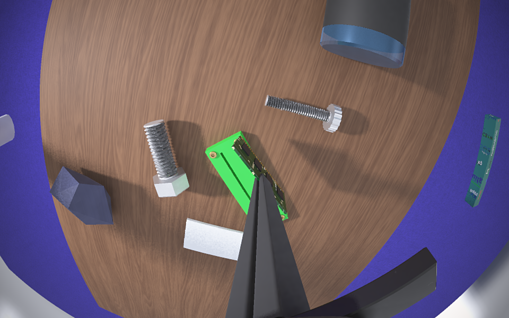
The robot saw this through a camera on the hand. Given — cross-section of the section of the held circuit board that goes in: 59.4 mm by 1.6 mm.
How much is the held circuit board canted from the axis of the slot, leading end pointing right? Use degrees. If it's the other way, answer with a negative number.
4
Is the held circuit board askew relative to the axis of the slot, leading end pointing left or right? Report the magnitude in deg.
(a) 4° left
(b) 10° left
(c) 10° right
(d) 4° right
d
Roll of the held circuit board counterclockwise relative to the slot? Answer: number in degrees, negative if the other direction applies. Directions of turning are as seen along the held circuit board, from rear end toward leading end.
10
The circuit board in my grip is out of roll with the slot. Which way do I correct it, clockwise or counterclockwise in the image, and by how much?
Clockwise, by 10°.
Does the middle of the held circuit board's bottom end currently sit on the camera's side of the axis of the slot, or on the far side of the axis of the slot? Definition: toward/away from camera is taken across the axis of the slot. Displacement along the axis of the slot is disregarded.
camera's side
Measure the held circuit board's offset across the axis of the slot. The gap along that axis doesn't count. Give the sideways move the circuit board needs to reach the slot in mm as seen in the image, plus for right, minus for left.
-21 mm
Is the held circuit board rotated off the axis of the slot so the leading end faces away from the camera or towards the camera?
away
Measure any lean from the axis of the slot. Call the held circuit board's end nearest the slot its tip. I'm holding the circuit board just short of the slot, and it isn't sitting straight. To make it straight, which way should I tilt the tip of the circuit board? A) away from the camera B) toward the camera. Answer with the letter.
B
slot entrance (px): (237, 179)
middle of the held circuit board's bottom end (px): (262, 165)
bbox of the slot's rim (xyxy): [220, 152, 253, 202]
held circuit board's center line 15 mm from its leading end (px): (261, 171)
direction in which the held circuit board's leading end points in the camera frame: [0.07, -0.29, 0.95]
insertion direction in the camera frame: [0.00, -0.41, 0.91]
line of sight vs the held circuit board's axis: 19°
